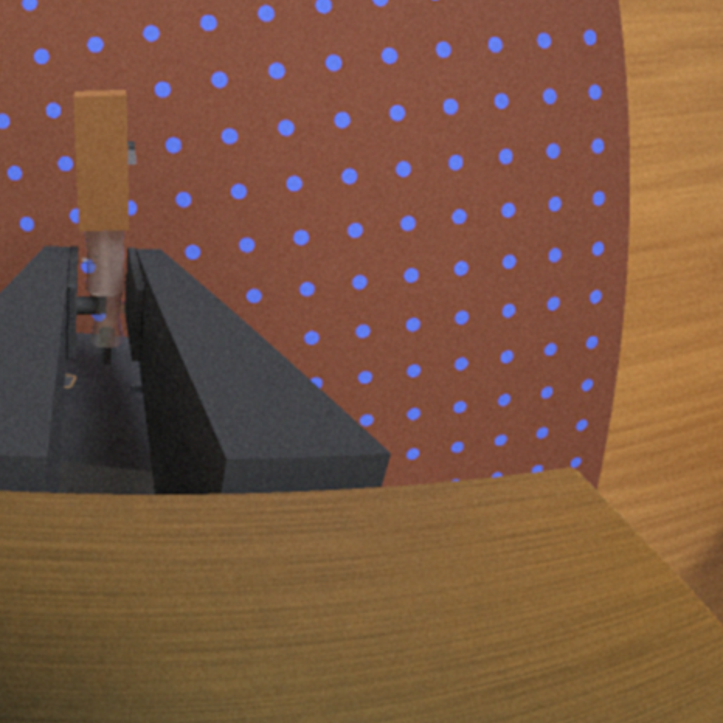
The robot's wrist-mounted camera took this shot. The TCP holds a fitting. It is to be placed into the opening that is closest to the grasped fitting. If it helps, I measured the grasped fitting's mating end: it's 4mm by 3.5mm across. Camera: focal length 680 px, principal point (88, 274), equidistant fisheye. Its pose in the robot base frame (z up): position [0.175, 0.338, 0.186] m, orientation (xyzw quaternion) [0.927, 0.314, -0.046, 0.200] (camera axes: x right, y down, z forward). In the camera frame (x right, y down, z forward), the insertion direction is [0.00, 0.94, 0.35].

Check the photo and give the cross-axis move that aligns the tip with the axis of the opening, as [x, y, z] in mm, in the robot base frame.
[6.8, 4.8, 0.7]
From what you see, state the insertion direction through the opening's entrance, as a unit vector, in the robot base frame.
[0.58, -0.82, 0.00]
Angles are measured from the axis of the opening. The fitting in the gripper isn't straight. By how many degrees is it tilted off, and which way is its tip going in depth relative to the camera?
3°, tip away from the camera
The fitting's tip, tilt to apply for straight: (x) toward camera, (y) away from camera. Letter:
x
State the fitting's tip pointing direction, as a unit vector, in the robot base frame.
[0.60, -0.80, -0.05]
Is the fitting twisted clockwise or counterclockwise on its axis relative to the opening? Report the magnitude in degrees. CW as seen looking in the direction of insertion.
Can't tell exactly from this view: somewhere between 9° clockwise and 40° counterclockwise. A closer look or another angle would help.
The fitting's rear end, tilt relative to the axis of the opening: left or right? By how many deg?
2° left
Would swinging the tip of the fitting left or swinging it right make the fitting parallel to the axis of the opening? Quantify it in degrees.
2° left
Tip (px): (107, 361)
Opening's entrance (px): (137, 388)
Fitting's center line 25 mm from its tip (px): (105, 274)
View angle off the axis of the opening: 60°
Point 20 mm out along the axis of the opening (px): (140, 320)
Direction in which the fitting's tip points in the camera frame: [0.04, 0.92, 0.39]
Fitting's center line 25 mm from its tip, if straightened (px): (109, 273)
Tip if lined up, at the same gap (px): (138, 365)
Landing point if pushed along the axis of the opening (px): (107, 384)
